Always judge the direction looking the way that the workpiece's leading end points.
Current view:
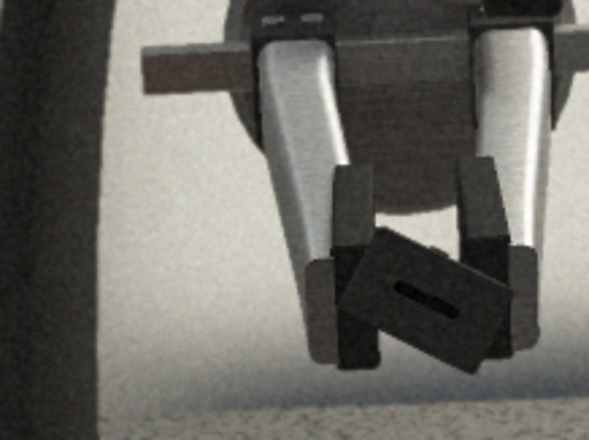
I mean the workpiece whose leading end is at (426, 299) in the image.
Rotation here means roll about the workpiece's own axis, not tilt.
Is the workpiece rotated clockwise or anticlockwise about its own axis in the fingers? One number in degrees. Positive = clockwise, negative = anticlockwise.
-30
